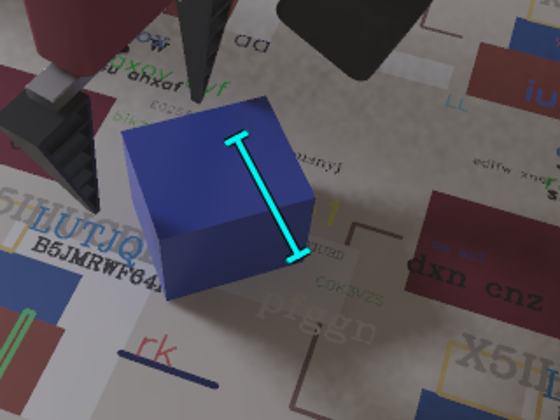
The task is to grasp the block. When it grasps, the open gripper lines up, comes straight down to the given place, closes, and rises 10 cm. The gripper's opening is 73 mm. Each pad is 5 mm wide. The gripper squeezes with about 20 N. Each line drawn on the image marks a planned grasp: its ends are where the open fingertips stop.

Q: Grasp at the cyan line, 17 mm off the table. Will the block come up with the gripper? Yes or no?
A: Yes
